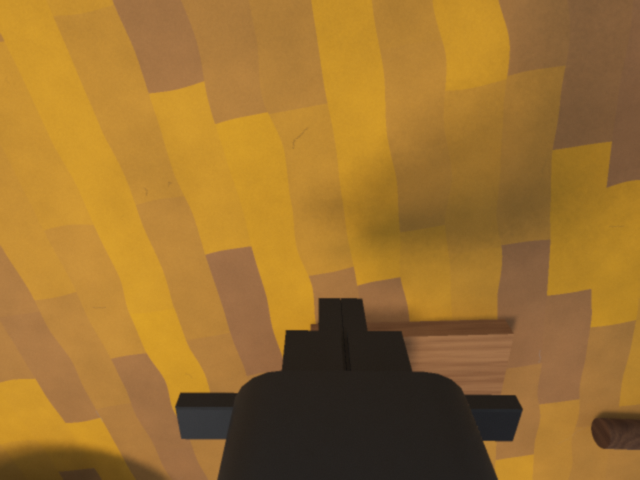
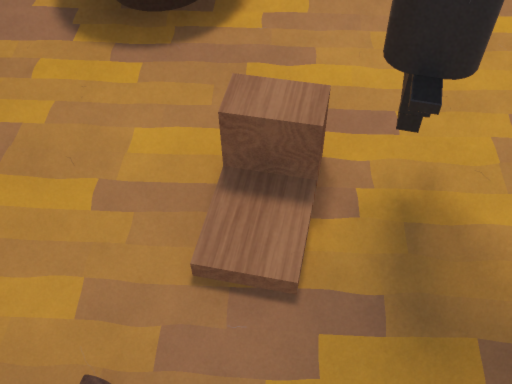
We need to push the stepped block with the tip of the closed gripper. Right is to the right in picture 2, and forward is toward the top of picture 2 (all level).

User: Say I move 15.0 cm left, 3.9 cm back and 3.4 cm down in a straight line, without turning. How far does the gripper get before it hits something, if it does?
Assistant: About 4.5 cm
